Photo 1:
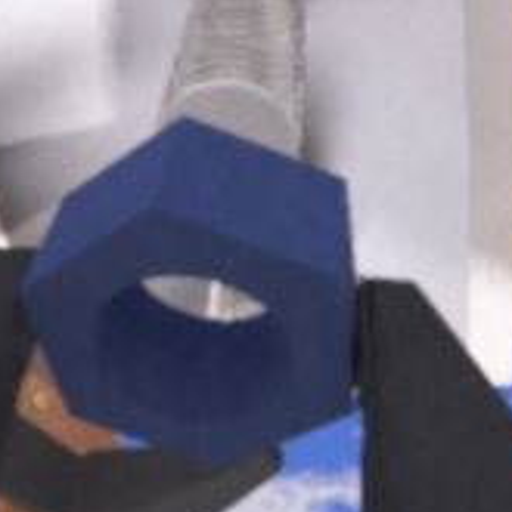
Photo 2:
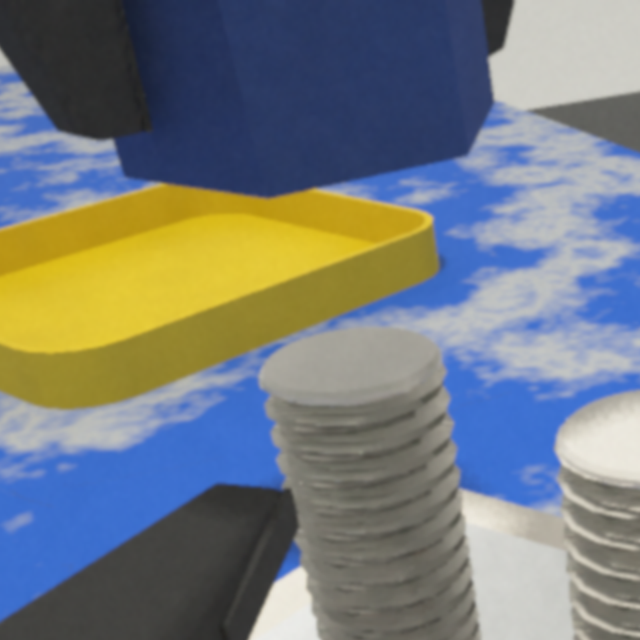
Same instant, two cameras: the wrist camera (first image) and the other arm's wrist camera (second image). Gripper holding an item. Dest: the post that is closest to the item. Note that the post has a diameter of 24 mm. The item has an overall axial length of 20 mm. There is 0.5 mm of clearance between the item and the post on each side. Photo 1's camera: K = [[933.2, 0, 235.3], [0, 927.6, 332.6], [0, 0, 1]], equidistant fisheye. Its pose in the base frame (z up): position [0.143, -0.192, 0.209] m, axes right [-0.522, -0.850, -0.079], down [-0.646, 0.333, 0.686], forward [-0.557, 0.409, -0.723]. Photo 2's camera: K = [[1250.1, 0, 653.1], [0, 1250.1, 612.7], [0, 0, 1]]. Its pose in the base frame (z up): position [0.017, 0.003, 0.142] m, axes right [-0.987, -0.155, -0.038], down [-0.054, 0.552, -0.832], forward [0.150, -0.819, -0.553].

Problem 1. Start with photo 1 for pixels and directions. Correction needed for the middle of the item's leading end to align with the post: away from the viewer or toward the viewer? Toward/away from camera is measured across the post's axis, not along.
Toward

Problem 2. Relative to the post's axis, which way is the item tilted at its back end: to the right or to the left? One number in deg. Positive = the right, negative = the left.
-3

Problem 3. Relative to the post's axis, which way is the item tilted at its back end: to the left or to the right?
Left

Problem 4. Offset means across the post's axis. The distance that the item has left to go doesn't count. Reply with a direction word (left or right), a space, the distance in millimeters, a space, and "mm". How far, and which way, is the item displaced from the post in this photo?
right 0.7 mm

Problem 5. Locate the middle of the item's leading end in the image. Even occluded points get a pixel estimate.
(214, 252)

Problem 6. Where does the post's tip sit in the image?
(226, 144)

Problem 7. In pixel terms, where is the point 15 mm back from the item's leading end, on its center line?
(197, 325)

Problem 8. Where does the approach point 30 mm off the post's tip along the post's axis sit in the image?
(207, 261)

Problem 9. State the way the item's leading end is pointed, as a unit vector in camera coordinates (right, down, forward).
[0.12, -0.68, 0.72]

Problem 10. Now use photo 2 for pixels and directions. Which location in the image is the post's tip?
(350, 357)

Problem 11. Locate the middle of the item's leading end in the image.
(319, 140)

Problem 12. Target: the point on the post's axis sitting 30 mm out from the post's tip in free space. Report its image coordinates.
(305, 111)

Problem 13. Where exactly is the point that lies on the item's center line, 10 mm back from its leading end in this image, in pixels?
(299, 48)

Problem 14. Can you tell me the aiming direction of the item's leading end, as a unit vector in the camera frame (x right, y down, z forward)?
[0.07, 0.81, 0.58]

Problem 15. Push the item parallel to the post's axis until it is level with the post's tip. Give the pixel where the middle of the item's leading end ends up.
(358, 357)

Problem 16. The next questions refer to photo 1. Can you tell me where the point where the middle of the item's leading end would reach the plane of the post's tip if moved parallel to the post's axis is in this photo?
(230, 149)
